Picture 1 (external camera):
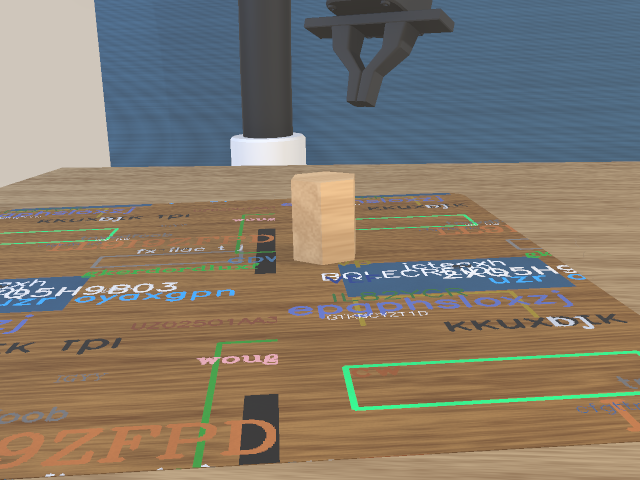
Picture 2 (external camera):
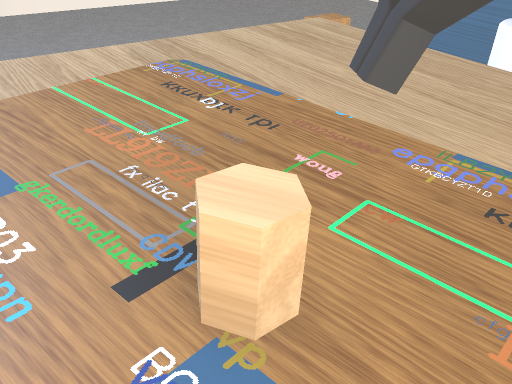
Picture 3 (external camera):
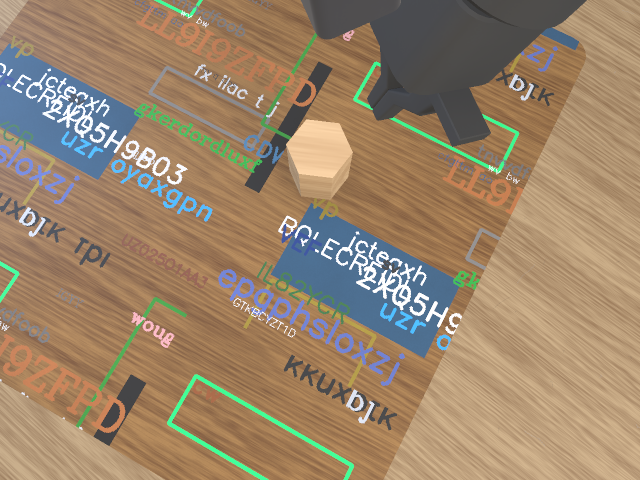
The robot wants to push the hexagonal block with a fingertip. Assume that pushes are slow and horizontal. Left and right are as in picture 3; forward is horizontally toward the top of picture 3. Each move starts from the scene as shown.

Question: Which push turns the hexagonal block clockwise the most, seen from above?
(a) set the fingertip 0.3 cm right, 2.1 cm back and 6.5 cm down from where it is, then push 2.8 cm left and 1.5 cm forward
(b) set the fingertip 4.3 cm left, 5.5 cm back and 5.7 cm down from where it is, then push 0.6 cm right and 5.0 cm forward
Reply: (b)

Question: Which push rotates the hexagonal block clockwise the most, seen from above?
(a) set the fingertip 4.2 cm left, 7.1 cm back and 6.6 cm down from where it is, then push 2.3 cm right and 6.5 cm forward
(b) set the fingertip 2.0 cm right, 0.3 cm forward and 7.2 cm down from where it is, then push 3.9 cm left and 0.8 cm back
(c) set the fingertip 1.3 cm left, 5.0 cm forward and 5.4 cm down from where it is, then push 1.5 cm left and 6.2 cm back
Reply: (c)

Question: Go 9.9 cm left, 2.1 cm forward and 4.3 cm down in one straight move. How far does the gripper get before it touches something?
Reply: All the way

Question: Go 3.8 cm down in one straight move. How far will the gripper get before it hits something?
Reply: All the way
